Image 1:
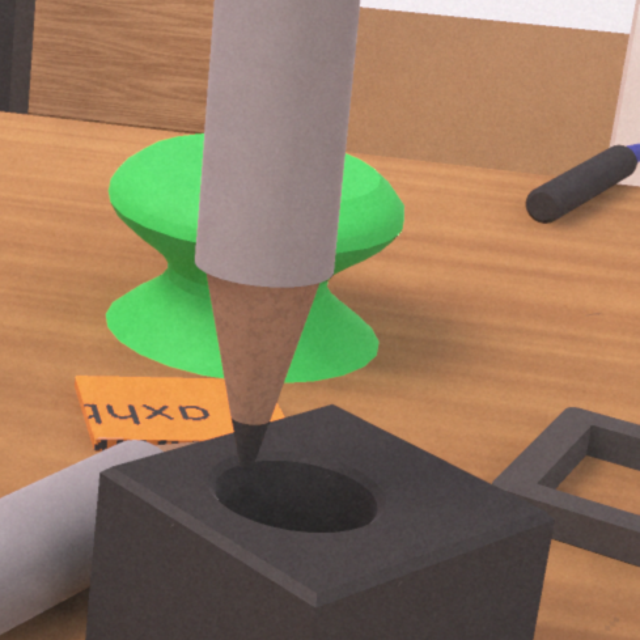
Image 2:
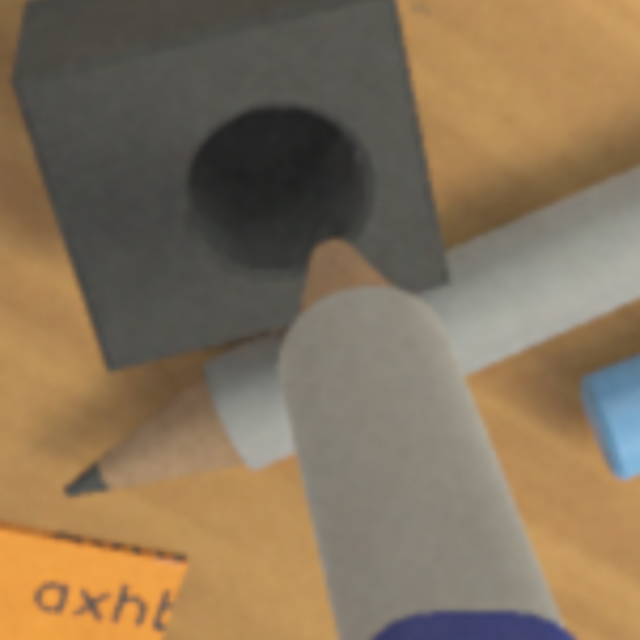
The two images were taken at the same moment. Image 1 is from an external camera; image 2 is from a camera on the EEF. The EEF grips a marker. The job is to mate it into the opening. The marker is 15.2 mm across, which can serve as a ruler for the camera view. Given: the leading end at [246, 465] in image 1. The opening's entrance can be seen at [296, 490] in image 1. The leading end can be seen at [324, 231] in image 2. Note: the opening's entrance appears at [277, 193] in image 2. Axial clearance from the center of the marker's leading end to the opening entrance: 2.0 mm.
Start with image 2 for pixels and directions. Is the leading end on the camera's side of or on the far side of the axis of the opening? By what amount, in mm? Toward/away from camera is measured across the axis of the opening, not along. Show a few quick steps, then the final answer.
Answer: Image 2: leading end at [324, 231], opening at [277, 193]
Image 1: leading end at [246, 465], opening at [296, 490]
Let g be the gap along the axis, d the offset away from image 2's camera, and s the offset to the right in image 2
s ≈ 3.6 mm
In image 2 it looks 5.0 mm out along the axis: 0.43 g + 0.9 d - 0.03 s = 5.0
In image 1 it looks 1.9 mm out along the axis: 0.9 g + 0.28 d - 0.34 s = 1.9
Solving: g = 2.0 mm, d = 4.7 mm
=> Far side, 4.7 mm
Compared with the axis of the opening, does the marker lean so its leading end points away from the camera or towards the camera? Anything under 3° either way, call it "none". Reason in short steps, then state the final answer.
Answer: Leading end at [324, 231]
50 mm back along its center line: [423, 550]
If it were straight, that would be at [422, 528]
The difference has a component of 21.3 px away from the camera
At about 10.38 px/mm, that's 21.3 / 10.38 = 2.1 mm
Its rear end leans asin(2.1 / 50) = 2° that way, so its leading end points towards the camera
=> none
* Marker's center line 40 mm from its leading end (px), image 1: [276, 124]
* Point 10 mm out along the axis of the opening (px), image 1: [306, 409]
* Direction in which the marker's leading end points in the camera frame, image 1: [-0.03, 0.95, 0.30]
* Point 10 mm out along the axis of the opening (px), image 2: [288, 236]
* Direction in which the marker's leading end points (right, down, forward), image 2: [-0.22, -0.58, 0.78]
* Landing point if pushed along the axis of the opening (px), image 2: [322, 223]
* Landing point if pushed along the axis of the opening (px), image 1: [244, 481]
